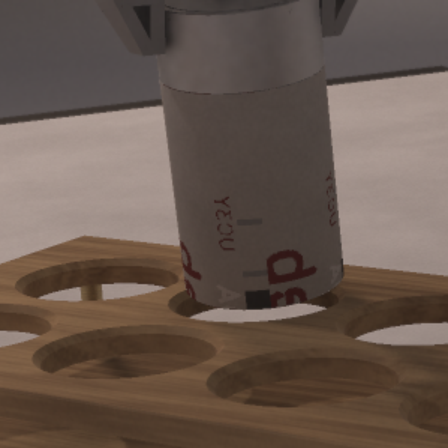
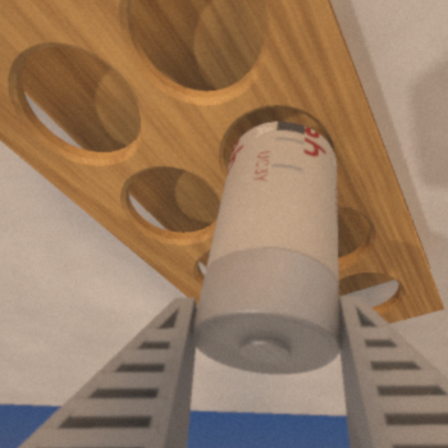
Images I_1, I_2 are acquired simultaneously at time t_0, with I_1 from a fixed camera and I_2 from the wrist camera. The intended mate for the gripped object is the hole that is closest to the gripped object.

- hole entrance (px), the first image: (256,298)
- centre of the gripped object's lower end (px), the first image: (265,280)
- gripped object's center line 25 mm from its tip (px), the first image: (252,165)
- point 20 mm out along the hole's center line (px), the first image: (250,203)
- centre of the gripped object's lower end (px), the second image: (283,167)
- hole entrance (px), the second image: (276,160)
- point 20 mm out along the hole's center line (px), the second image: (276,201)
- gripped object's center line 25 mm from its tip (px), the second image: (277,227)
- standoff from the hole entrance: 0.34 cm
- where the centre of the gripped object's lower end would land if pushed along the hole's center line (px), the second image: (282,161)
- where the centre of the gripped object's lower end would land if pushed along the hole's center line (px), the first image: (266,296)

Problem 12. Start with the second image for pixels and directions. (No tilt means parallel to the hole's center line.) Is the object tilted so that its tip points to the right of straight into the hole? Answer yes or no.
yes

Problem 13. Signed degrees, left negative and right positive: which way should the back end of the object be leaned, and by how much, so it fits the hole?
+5°

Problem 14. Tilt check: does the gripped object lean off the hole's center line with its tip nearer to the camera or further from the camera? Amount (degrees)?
nearer, 5°

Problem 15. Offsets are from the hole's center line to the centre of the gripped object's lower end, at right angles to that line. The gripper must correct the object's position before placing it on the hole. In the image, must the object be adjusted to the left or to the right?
To the left

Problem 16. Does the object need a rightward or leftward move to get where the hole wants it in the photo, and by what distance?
Leftward, 2.1 mm

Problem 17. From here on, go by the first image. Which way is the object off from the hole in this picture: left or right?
right

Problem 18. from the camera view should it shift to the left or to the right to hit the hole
to the left

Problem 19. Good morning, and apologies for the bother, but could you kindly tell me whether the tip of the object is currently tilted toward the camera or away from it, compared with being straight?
Away

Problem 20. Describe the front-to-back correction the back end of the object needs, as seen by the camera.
Leaning away from the camera
